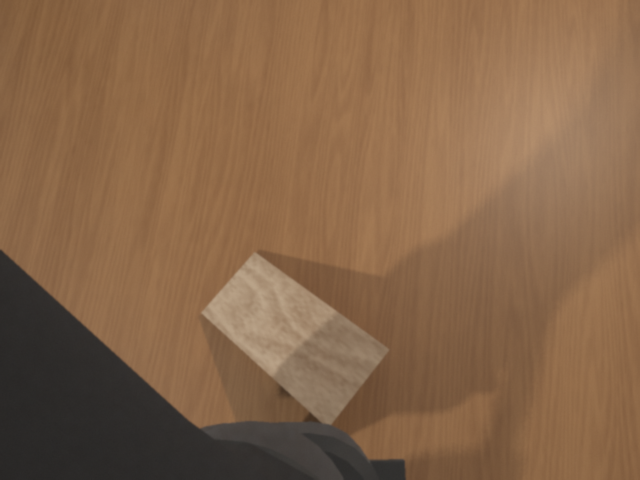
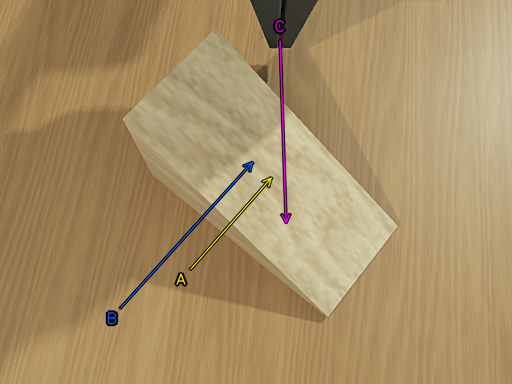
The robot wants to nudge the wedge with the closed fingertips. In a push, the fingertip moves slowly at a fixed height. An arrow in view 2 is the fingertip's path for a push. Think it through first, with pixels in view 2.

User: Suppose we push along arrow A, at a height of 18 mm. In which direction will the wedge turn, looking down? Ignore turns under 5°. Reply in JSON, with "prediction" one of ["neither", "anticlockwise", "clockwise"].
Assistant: Center of mass: (245, 165)
Path: (190, 269) to (270, 178)
Looking along the push, its line passes 11 mm right of the center of mass.
Pushing on the right turns it counterclockwise.
Answer: {"prediction": "anticlockwise"}
